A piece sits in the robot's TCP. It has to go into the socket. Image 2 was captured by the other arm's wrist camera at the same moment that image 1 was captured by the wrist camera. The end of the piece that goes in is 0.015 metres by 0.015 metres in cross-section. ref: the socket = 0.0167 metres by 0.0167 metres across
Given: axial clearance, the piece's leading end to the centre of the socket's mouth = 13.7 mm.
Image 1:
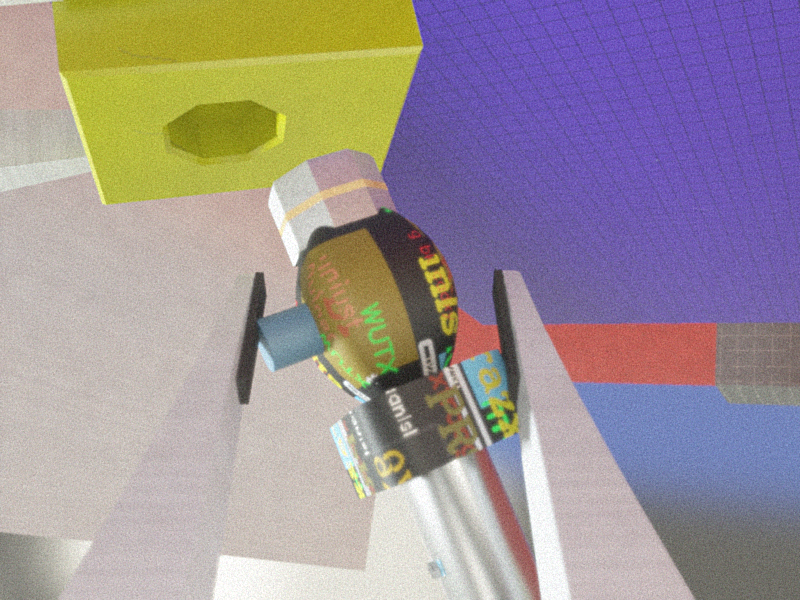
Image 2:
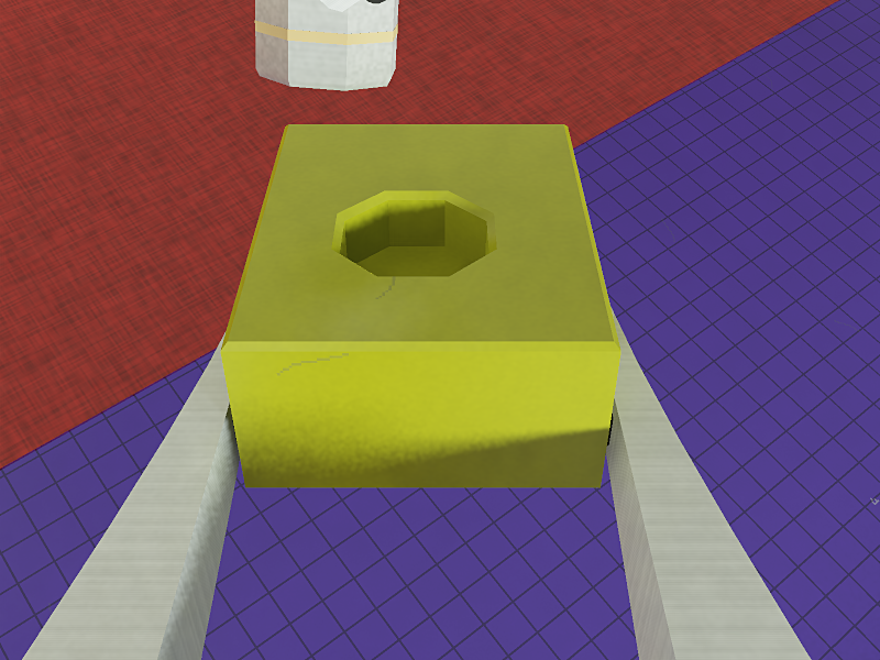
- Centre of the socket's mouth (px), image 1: (225, 134)
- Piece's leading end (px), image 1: (318, 176)
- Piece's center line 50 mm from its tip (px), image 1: (461, 512)
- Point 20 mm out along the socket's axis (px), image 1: (245, 254)
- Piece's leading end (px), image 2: (327, 76)
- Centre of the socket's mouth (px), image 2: (414, 230)
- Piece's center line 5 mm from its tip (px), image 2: (328, 30)
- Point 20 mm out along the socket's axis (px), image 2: (411, 61)
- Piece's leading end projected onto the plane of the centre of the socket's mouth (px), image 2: (335, 182)
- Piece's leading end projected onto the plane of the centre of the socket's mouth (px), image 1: (302, 92)
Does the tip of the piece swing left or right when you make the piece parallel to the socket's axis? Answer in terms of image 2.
Right
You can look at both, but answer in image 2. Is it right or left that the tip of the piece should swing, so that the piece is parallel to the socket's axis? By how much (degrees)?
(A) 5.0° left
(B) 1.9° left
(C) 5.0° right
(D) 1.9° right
C
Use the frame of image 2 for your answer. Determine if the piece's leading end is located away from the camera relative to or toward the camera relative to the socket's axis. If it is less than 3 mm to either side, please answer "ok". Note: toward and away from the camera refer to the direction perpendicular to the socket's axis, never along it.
Away
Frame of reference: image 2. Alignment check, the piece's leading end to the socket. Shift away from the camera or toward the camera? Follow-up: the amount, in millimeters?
Toward, 12.0 mm
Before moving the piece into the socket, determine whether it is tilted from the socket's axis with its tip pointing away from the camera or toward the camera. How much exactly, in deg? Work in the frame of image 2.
Toward, 11.9°
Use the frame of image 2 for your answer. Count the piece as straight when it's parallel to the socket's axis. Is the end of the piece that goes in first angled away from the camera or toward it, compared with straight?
toward
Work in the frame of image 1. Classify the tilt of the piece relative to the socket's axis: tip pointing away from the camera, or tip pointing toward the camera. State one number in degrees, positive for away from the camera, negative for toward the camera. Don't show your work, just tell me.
-5.6
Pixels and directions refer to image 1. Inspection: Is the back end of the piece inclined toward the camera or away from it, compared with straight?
The back end is inclined 5.6° away from the camera.
